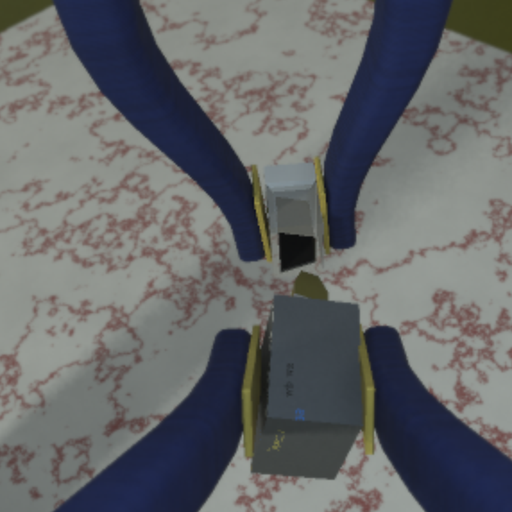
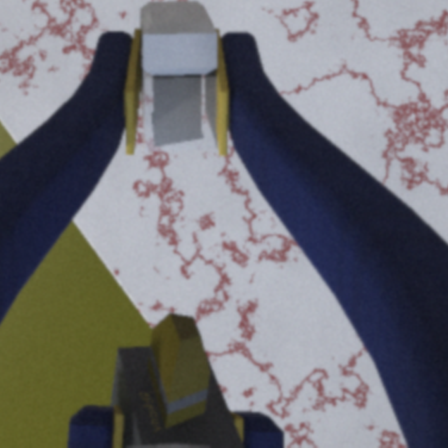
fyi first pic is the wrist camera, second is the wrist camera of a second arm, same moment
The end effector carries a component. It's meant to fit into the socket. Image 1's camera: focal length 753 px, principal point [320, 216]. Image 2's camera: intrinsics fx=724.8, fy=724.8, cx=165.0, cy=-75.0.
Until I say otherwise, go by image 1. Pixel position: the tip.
[307, 281]
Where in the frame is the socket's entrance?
[297, 251]
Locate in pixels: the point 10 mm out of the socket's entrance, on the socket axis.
[301, 282]
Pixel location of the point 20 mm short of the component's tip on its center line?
[305, 362]
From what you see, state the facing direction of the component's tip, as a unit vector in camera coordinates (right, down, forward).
[0.01, -0.76, 0.65]
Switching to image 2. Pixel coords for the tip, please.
[186, 326]
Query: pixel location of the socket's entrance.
[176, 128]
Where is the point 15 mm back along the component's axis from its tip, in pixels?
[175, 404]
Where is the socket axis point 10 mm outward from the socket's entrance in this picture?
[177, 176]
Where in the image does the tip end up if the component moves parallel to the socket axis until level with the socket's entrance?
[185, 181]
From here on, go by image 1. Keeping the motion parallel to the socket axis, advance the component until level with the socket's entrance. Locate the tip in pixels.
[295, 193]
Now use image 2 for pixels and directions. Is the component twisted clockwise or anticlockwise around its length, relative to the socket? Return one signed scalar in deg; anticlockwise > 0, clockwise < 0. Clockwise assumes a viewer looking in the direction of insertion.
-11
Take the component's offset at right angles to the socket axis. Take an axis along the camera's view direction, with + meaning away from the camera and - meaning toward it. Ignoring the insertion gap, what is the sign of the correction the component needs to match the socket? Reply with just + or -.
+
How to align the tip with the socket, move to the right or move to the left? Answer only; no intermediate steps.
left
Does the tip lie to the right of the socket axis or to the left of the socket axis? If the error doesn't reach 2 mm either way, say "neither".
neither
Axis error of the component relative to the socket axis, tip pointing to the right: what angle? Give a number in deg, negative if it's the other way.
+8
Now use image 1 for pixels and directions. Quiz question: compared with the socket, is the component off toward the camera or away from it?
Toward it
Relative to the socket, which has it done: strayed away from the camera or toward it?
toward
